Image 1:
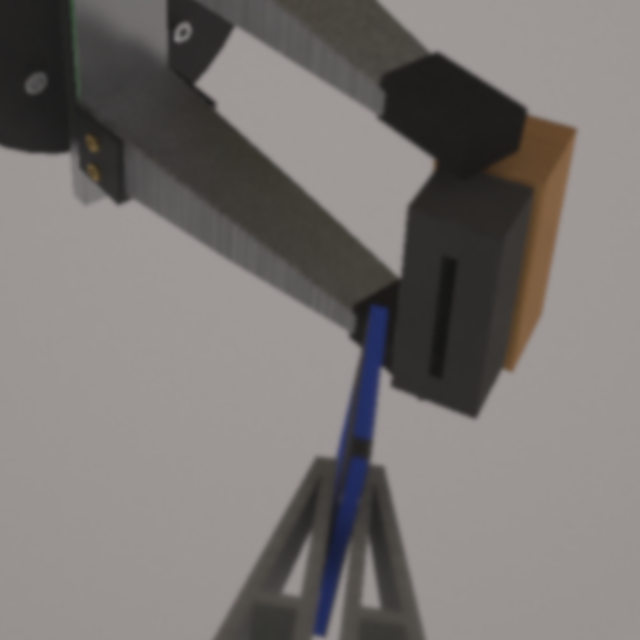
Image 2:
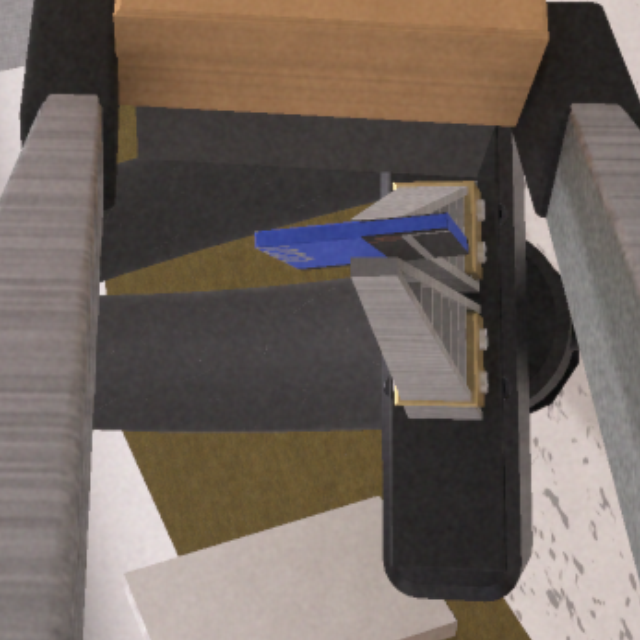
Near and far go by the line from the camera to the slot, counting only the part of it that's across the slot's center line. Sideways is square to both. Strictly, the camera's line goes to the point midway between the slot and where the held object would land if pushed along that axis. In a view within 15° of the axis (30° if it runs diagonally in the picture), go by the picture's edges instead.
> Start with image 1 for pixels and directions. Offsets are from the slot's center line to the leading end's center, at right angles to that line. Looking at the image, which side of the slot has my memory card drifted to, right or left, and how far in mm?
Left, 4.7 mm
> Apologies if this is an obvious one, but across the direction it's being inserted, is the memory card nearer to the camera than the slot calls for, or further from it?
nearer
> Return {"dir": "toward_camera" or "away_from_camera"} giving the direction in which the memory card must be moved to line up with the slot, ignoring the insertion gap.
{"dir": "away_from_camera"}
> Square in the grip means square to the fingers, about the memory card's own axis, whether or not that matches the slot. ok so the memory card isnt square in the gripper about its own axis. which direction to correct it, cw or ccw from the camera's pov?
ccw
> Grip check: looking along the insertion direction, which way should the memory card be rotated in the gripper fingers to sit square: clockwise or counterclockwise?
Counterclockwise
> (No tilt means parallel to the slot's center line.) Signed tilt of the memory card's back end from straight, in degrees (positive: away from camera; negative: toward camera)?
-20°
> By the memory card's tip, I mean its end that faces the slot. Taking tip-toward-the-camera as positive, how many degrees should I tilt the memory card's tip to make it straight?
20 degrees
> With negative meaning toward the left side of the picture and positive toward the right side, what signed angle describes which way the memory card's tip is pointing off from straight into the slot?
-14°
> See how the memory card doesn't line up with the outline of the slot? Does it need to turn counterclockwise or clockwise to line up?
counterclockwise
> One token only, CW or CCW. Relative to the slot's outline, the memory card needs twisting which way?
CCW
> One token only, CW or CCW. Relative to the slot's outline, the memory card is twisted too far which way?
CW
